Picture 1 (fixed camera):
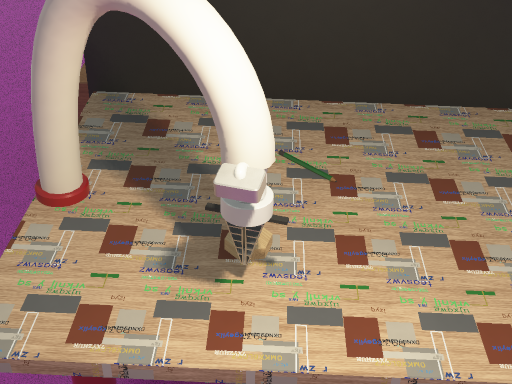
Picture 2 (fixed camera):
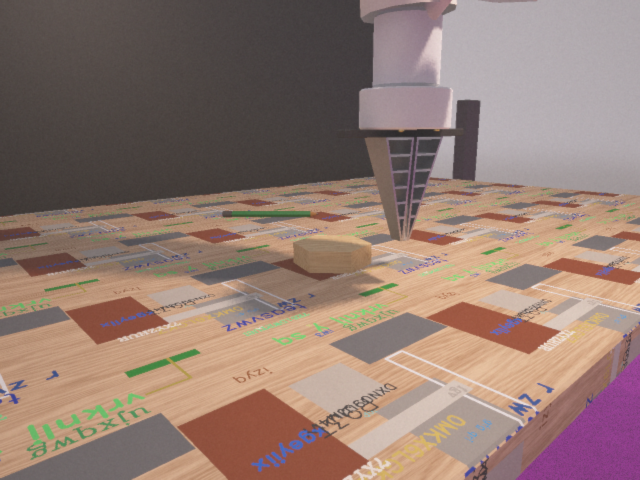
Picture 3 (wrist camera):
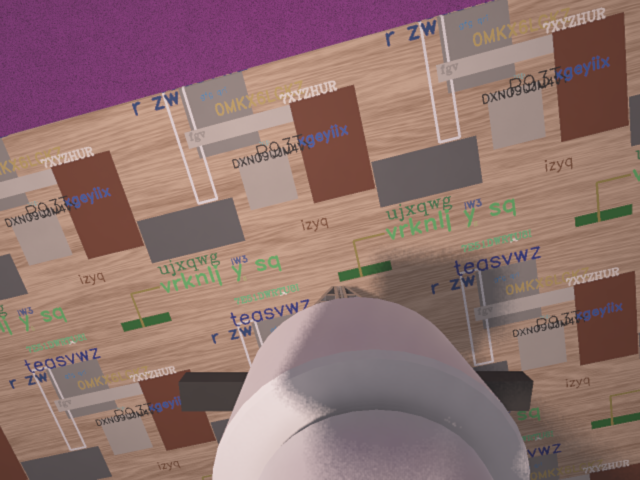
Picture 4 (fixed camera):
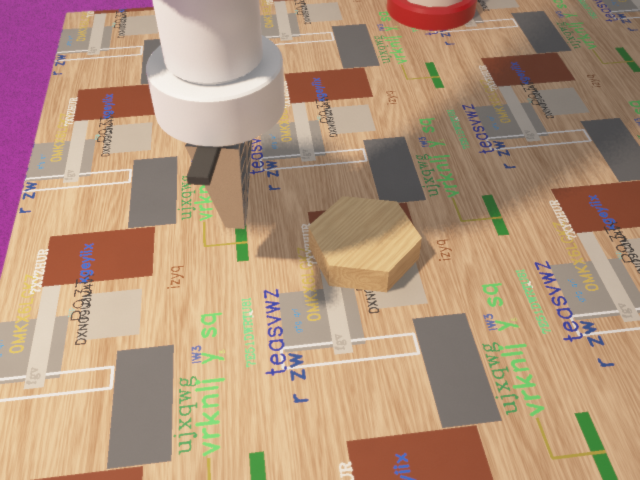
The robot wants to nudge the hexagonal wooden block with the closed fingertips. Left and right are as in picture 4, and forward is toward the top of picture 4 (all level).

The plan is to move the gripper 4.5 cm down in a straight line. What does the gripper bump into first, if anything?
The table
